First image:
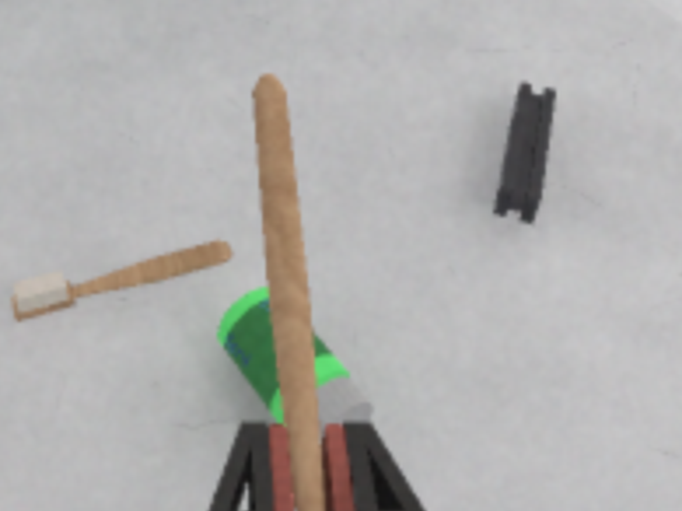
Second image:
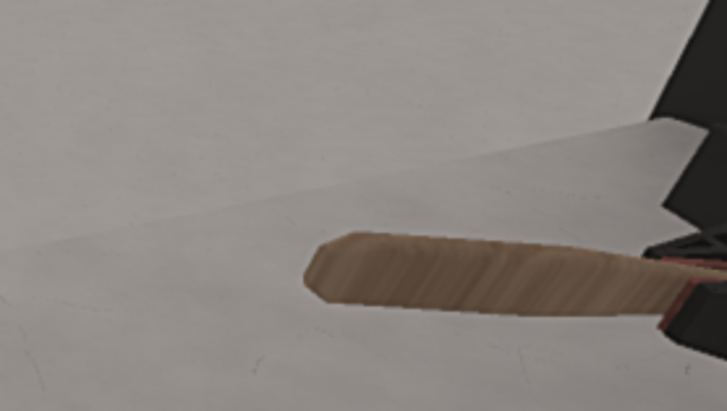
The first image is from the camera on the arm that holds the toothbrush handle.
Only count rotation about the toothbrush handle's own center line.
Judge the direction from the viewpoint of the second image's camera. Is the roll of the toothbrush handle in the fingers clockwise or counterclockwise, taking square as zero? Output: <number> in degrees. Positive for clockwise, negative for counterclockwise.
8

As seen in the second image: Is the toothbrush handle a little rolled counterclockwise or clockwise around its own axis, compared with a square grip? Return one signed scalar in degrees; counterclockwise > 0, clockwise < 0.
-8

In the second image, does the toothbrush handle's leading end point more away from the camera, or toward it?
toward

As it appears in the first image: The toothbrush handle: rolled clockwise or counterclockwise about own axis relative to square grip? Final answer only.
counterclockwise
